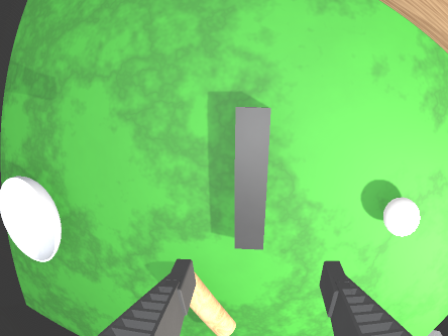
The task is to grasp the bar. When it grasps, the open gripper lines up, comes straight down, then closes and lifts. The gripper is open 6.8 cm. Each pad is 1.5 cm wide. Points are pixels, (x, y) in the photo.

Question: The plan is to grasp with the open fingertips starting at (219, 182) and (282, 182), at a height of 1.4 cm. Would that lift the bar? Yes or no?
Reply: Yes
